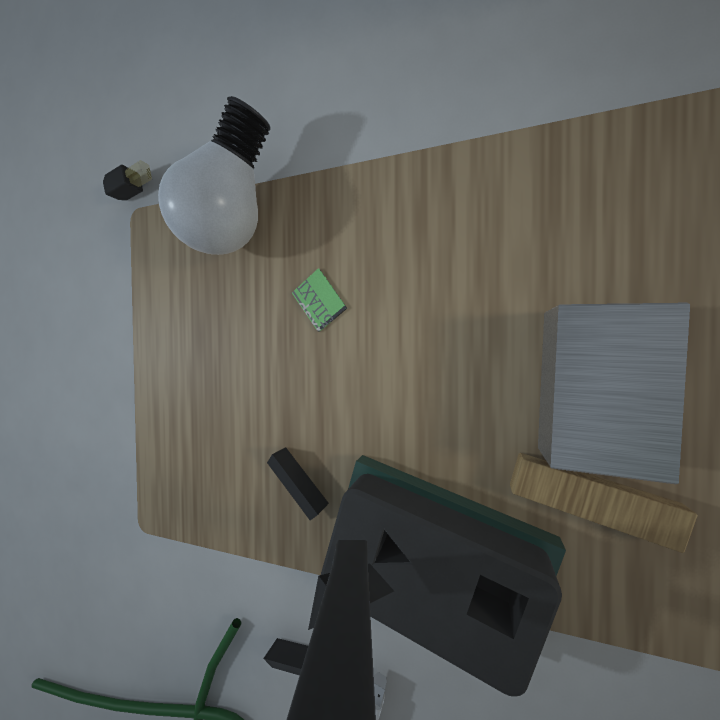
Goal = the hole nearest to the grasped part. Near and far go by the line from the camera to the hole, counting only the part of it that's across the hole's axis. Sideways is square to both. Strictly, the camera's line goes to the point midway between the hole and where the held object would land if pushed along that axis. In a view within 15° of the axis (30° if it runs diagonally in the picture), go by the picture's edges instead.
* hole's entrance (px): (389,552)
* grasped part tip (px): (376,585)
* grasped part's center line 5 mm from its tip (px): (371,587)
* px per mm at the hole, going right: 2.2
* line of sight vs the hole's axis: 36 degrees
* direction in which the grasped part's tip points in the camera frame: [0.39, 0.43, 0.81]
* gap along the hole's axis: 14.7 mm
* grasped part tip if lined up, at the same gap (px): (380,572)
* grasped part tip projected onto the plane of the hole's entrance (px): (384,564)
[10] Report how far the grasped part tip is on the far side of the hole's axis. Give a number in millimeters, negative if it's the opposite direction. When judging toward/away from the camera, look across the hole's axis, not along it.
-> +6.8
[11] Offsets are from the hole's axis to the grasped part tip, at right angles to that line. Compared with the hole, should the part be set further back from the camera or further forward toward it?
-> Further forward
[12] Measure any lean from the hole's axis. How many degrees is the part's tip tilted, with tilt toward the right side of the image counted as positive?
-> 16°
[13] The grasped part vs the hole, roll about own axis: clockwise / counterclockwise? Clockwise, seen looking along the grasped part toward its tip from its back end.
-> counterclockwise
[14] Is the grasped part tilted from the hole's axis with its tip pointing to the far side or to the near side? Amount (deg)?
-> far side, 23 degrees
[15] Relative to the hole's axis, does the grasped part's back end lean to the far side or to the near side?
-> near side
